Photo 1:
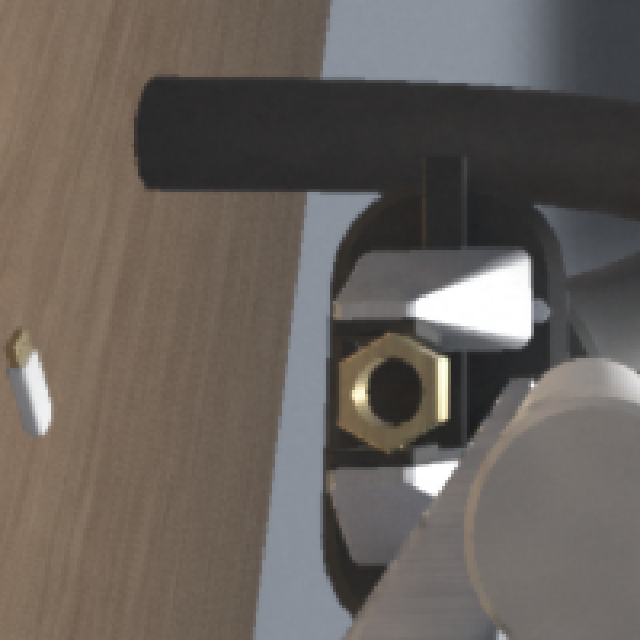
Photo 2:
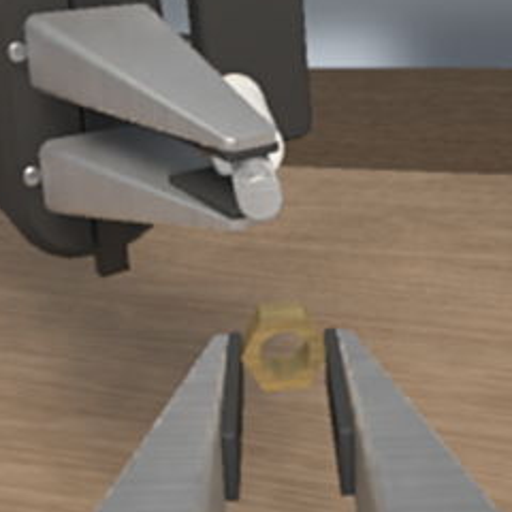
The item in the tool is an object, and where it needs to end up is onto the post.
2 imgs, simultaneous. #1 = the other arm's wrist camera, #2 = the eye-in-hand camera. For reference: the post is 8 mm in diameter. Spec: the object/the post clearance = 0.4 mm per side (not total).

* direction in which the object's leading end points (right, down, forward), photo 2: [-0.06, -0.20, 0.98]
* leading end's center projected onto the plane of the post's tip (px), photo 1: [387, 393]
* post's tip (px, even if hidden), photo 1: [590, 406]
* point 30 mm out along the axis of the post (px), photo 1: [589, 387]

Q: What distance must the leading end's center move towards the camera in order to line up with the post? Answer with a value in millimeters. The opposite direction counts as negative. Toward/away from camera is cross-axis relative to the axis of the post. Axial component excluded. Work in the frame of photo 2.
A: 25.4

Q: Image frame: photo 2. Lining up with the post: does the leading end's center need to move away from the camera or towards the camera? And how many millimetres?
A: 25.4 mm towards
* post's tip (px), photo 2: [260, 199]
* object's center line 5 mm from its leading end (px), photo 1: [396, 390]
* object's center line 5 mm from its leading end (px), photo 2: [283, 349]
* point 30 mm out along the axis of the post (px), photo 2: [281, 276]
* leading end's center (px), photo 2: [281, 335]
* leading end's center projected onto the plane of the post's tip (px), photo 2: [280, 333]

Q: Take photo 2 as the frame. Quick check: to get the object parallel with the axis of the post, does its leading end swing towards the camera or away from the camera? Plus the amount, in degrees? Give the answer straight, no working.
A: 1 degree towards

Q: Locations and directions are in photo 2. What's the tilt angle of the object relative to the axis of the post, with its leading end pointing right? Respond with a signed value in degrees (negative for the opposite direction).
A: 2
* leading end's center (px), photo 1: [388, 392]
